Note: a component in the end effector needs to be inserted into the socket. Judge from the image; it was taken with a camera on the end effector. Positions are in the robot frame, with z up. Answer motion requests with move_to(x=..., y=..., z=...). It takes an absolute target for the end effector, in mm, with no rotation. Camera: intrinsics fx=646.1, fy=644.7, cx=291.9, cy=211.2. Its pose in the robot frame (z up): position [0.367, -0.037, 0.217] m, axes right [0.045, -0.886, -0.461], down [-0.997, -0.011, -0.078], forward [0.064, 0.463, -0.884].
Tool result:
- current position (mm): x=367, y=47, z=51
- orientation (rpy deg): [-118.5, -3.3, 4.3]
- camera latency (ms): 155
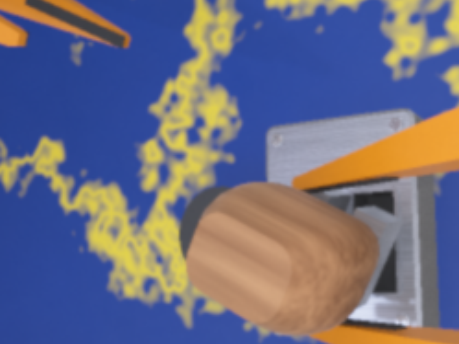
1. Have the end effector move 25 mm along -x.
move_to(x=342, y=47, z=51)
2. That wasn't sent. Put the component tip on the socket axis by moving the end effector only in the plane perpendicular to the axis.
move_to(x=367, y=50, z=51)
